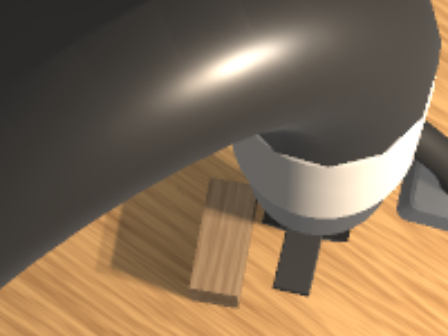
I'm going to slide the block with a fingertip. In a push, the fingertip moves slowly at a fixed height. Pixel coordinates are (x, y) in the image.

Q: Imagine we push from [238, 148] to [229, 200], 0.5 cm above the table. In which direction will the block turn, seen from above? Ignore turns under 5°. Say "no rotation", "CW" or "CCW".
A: no rotation
